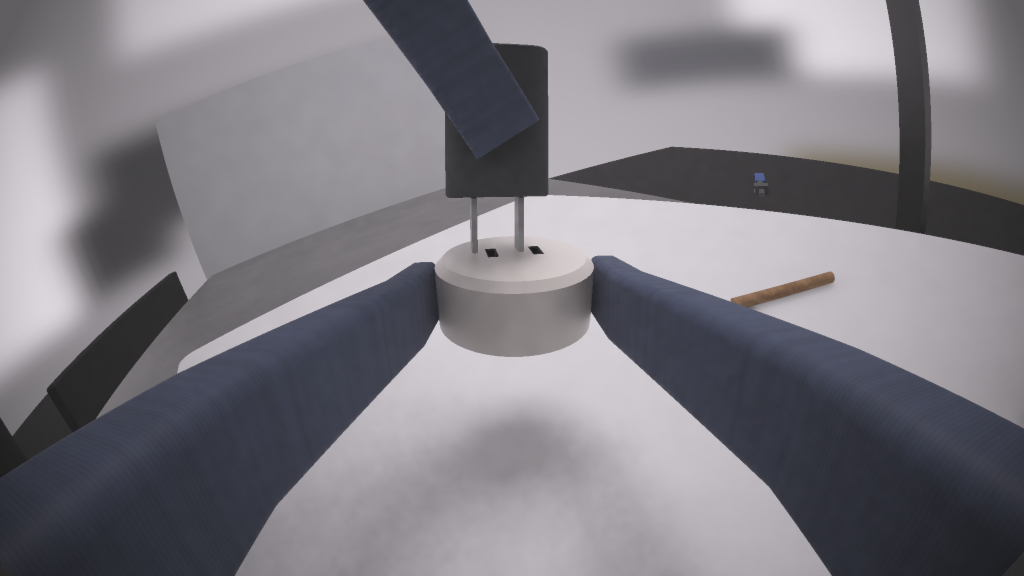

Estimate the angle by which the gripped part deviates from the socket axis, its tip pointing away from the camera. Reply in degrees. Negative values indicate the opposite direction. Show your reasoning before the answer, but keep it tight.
Tip at (496, 251)
20 mm back along its center line: (496, 179)
If it were straight, that would be at (495, 179)
The difference has a component of 1.3 px further from the camera
At about 0.48 px/mm, that's 1.3 / 0.48 = 2.7 mm
Its rear end leans asin(2.7 / 20) = 8° that way, so its tip points nearer to the camera
Answer: -8

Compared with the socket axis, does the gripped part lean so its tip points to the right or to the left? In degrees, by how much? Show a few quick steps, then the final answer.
Tip at (496, 251)
20 mm back along its center line: (496, 179)
If it were straight, that would be at (495, 179)
The difference has a component of 0.5 px to the right
At about 3.71 px/mm, that's 0.5 / 3.71 = 0.1 mm
Its rear end leans asin(0.1 / 20) = 0° that way
Answer: 0°

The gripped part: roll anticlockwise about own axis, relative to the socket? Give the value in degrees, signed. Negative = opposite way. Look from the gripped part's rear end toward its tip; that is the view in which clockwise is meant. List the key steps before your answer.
Across its tip, its midline runs from (471, 252) to (521, 250)
Matched to the socket, that would run from (471, 252) to (521, 250)
So it's rolled about 0°
Answer: 0

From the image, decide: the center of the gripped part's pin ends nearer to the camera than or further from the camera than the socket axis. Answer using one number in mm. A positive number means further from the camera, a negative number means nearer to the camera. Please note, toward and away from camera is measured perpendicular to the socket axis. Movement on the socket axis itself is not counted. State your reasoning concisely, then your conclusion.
Tip at (496, 251), socket at (513, 251)
Gap along the axis ≈ 0.7 mm
Pushed straight in, it lands at (497, 253)
Its miss has a component of 2.1 px nearer to the camera
Scale that way ≈ 1.07 px/mm
Offset = 2.1 / 1.07 = 2.0 mm
Answer: -2.0

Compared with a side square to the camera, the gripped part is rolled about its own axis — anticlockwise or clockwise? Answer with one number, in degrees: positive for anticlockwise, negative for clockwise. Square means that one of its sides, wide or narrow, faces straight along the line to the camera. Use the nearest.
+8
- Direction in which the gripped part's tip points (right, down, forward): [0.00, 0.97, 0.24]
